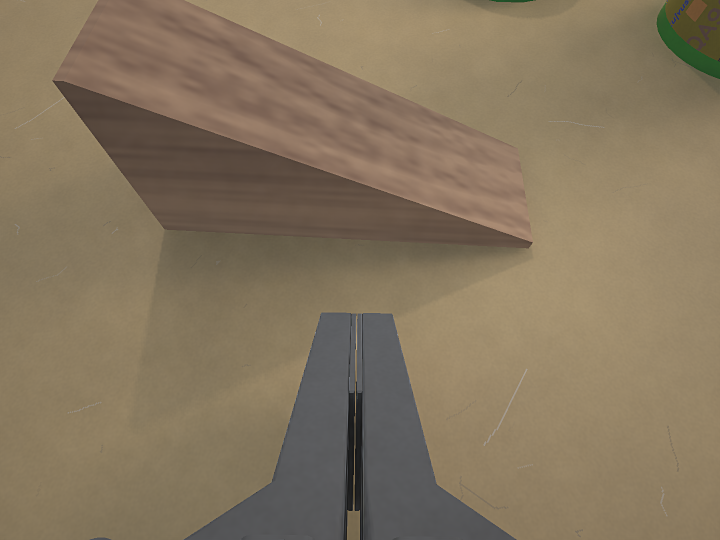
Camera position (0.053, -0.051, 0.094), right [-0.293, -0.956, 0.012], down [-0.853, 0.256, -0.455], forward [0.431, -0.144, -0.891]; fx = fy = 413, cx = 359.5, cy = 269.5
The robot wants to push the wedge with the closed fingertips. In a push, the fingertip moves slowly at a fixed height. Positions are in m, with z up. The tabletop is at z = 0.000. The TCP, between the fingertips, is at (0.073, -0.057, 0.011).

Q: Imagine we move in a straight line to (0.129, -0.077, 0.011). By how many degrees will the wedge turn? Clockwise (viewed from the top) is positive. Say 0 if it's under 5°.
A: -36

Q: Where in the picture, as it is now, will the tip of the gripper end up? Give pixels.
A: (365, 144)

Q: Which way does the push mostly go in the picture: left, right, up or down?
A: up

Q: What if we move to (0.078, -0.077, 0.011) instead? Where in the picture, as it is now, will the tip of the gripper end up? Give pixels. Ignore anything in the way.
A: (435, 316)

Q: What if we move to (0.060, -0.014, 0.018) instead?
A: (116, 513)

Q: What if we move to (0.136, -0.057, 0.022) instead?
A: (281, 107)
